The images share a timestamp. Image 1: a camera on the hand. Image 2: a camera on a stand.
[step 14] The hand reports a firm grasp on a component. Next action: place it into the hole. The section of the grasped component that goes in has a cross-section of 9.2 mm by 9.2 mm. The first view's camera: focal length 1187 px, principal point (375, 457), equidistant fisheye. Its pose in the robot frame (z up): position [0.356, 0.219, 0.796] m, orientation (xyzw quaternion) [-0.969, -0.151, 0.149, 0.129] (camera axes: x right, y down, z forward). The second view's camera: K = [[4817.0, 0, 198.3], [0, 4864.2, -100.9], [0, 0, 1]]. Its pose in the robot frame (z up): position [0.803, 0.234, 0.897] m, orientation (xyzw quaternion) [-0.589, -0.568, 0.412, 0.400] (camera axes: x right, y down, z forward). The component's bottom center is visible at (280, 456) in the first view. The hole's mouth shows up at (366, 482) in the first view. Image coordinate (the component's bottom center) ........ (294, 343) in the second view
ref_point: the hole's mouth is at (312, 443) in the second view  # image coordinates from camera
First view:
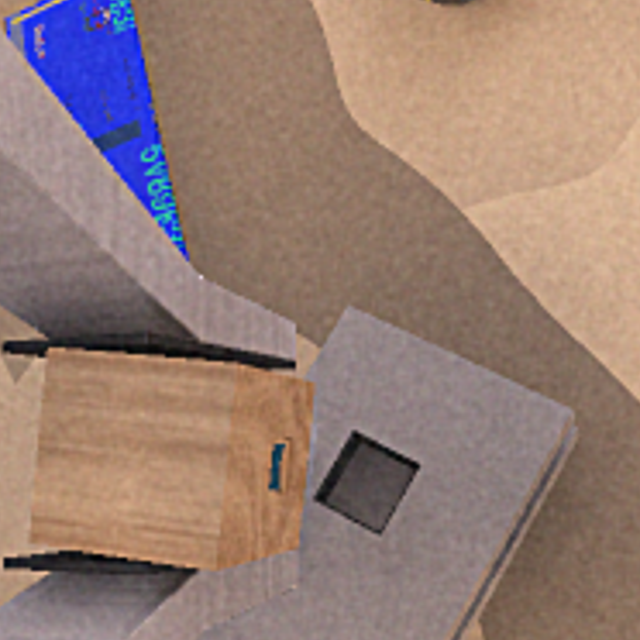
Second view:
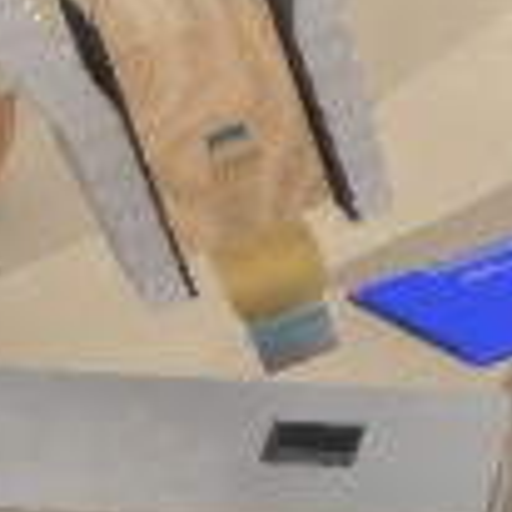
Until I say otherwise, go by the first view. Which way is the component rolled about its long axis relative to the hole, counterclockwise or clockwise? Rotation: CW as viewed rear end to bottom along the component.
counterclockwise
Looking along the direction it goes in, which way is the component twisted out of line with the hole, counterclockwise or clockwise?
It's twisted 21° counterclockwise out of line.
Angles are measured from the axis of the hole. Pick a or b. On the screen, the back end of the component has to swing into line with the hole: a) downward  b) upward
b
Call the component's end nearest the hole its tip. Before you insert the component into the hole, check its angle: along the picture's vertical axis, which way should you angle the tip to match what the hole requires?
Down
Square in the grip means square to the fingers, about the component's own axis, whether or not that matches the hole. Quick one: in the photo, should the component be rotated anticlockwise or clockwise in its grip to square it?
It should be rotated anticlockwise in its grip.
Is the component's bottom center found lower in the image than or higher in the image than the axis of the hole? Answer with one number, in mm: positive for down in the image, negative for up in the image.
-1.7
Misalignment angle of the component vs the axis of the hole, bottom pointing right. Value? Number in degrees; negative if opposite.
-2
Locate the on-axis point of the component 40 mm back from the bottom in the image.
(164, 456)
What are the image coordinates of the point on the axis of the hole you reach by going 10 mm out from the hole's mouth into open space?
(345, 459)
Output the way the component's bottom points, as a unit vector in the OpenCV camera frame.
[0.20, 0.00, 0.98]
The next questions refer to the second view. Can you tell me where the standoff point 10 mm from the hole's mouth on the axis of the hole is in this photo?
(310, 363)
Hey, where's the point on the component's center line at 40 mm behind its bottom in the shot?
(193, 55)
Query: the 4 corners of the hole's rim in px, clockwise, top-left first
(277, 422), (361, 426), (349, 465), (263, 460)
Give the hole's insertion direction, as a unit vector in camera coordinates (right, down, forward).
[0.03, 0.94, 0.34]
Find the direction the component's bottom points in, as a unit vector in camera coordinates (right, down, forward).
[0.29, 0.84, 0.45]
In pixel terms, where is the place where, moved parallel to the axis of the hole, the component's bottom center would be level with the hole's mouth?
(296, 408)
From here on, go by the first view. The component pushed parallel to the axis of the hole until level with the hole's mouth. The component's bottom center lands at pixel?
(299, 474)
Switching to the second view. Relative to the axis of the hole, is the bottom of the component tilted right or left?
right
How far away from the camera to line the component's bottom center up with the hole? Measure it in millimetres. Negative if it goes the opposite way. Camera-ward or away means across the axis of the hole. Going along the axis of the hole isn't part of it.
-9.3
